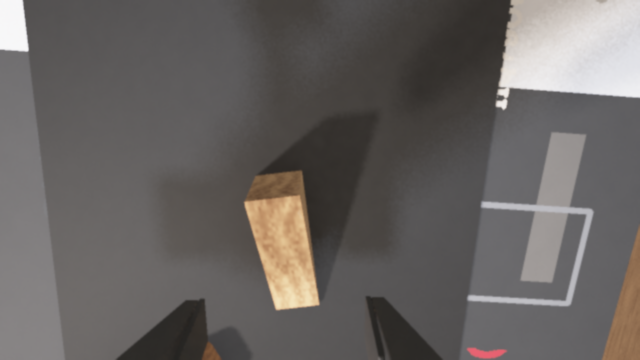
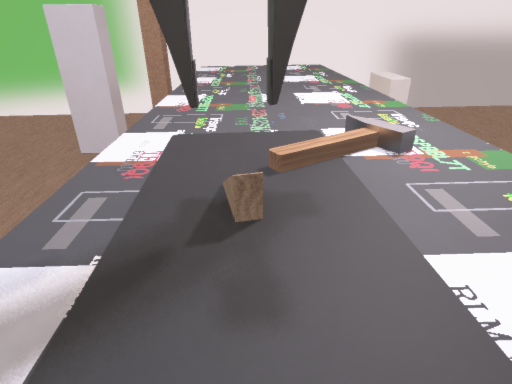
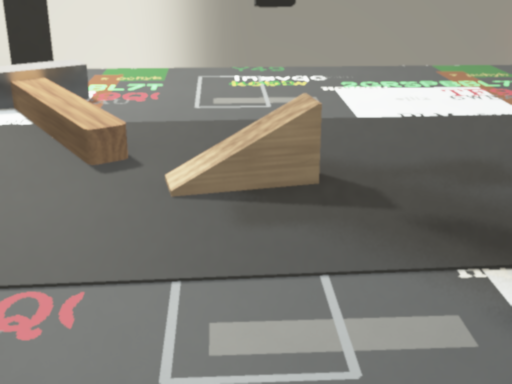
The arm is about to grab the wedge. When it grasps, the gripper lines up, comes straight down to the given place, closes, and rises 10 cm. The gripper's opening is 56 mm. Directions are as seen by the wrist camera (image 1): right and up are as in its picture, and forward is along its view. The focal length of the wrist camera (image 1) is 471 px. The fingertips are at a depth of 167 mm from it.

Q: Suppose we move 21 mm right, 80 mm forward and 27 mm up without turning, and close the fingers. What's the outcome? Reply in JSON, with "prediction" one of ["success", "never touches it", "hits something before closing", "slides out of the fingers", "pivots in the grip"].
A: {"prediction": "hits something before closing"}
